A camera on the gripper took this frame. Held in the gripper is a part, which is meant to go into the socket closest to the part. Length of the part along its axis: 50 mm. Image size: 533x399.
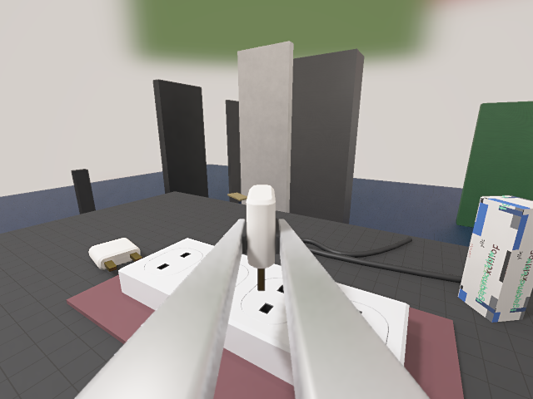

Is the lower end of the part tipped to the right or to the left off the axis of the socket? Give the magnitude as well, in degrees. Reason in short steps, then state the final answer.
Lower end at (261, 276)
50 mm back along its center line: (261, 192)
If it were straight, that would be at (261, 192)
The difference has a component of 0.0 px to the left
At about 1.91 px/mm, that's 0.0 / 1.91 = 0.0 mm
Its upper end leans asin(0.0 / 50) = 0° that way
Answer: 0 degrees

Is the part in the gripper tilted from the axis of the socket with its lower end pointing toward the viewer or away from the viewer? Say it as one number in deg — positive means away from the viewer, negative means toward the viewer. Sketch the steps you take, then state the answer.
Lower end at (261, 276)
50 mm back along its center line: (261, 192)
If it were straight, that would be at (261, 192)
The difference has a component of 0.0 px away from the viewer
At about 0.46 px/mm, that's 0.0 / 0.46 = 0.0 mm
Its upper end leans asin(0.0 / 50) = 0° that way
Answer: 0

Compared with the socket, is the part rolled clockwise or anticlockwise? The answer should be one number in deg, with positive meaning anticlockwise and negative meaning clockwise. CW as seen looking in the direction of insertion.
31

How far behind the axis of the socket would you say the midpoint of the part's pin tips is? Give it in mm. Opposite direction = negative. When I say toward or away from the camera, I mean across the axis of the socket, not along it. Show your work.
Lower end at (261, 276), socket at (275, 298)
Gap along the axis ≈ 20.4 mm
Pushed straight in, it lands at (262, 306)
Its miss has a component of 8.9 px toward the viewer
Scale that way ≈ 1.07 px/mm
Offset = 8.9 / 1.07 = 8.3 mm
Answer: -8.3

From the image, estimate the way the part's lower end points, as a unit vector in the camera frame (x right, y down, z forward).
[0.00, 0.96, 0.27]

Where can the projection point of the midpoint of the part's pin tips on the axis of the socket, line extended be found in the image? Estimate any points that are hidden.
(275, 269)
